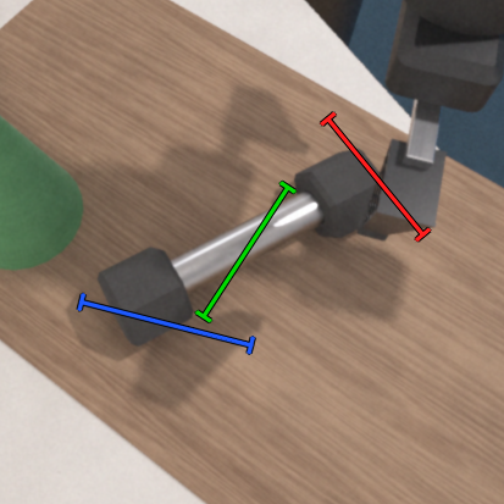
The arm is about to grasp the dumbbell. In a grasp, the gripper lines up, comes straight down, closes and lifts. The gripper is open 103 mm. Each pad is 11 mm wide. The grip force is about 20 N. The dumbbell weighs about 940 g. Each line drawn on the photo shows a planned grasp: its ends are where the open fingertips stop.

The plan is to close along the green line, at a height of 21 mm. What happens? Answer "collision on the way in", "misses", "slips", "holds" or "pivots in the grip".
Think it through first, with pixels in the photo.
Open fingertips: [203, 316] and [287, 187]
Way in: a finger hits the dumbbell at [305, 172].
Answer: collision on the way in
